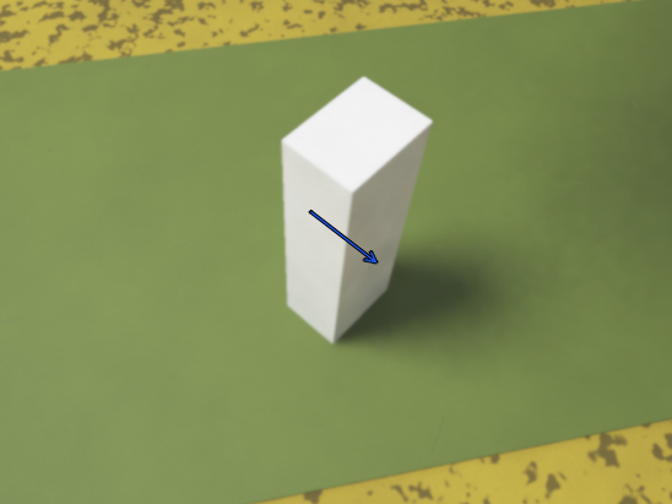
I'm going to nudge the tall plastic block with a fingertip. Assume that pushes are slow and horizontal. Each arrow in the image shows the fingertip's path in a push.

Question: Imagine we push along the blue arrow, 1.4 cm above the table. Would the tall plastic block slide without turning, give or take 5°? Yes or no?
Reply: No
